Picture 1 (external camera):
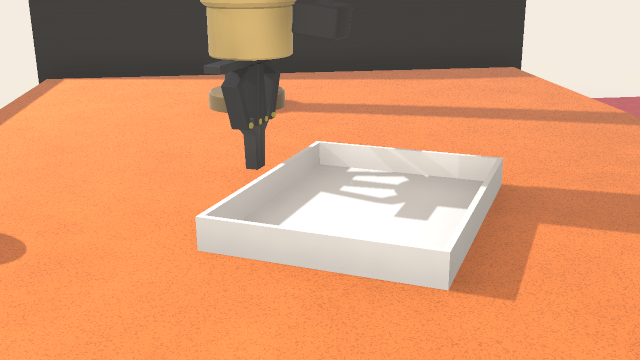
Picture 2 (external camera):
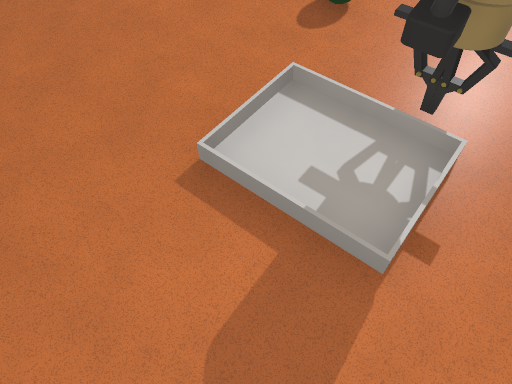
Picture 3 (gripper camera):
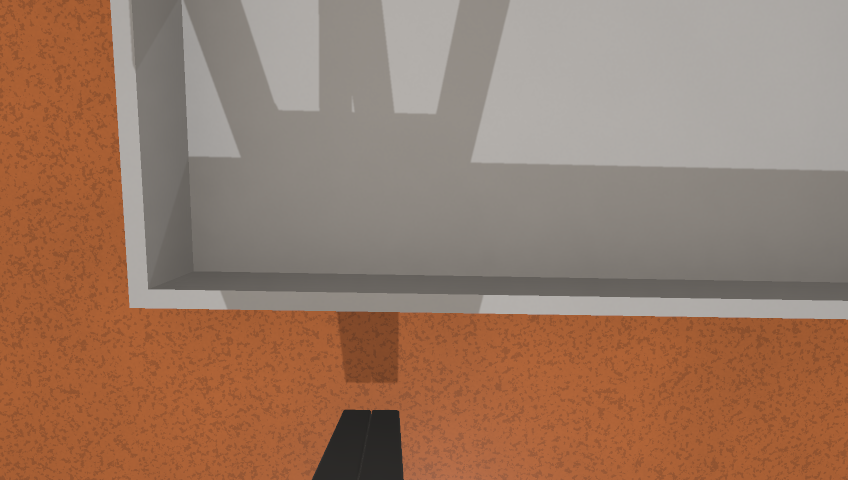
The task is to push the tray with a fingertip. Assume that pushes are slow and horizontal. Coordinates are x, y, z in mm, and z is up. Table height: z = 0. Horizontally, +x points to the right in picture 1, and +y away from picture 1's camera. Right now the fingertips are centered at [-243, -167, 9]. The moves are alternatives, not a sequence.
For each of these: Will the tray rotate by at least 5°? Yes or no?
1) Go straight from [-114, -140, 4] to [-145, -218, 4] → No
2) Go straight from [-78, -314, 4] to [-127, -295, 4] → Yes
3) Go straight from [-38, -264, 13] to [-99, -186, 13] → Yes
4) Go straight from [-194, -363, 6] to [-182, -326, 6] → No
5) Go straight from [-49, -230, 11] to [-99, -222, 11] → Yes
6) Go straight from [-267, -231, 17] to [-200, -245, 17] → No
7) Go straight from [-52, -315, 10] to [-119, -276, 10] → No
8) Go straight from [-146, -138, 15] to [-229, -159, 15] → Yes
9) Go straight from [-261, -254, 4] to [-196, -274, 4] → Yes
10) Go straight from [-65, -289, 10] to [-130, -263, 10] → No
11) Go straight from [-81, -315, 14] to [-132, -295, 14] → Yes
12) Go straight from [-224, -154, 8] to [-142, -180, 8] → Yes
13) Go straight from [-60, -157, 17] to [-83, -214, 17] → Yes
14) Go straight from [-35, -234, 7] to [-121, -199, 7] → Yes
